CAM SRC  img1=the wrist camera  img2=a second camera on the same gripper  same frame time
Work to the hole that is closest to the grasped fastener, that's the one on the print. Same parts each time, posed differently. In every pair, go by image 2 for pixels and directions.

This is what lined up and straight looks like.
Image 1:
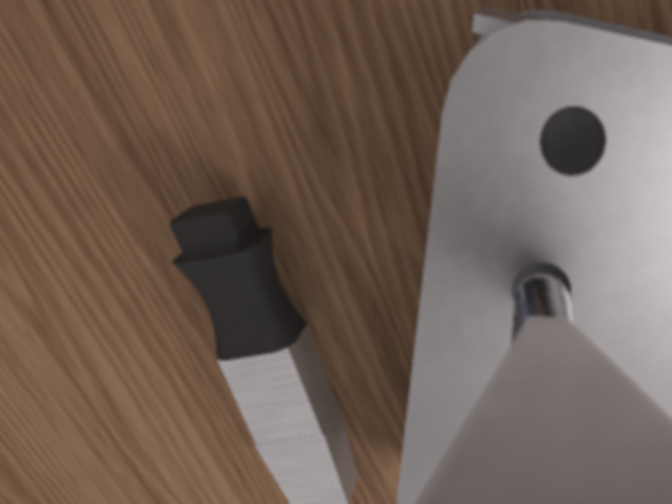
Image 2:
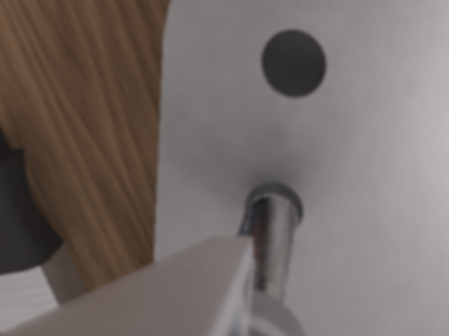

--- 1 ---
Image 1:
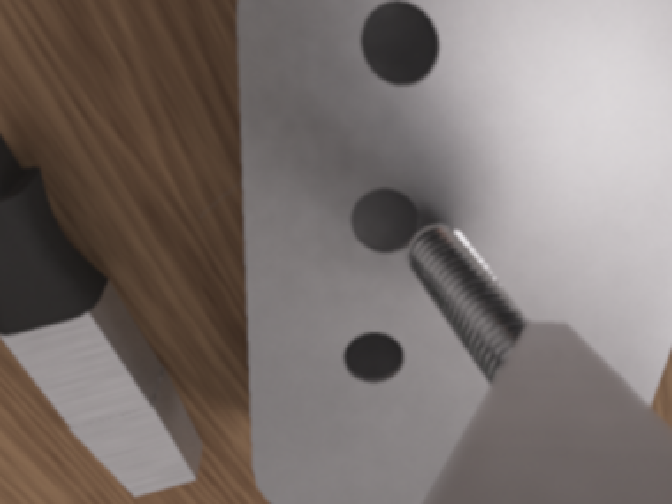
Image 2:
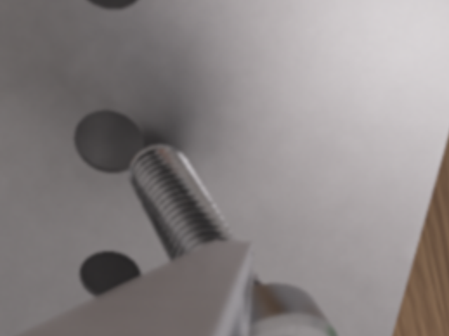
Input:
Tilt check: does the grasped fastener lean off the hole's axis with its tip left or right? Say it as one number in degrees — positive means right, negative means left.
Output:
-16

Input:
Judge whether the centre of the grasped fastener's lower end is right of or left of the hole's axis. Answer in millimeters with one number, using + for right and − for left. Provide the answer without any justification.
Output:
9.3

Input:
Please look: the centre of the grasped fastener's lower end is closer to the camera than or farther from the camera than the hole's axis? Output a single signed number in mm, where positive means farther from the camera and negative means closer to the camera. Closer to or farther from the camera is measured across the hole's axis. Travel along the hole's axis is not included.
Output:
2.8

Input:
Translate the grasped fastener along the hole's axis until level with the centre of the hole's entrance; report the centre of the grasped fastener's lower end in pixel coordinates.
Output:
x=157, y=160

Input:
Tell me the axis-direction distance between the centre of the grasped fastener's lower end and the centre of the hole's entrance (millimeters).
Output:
4.5 mm
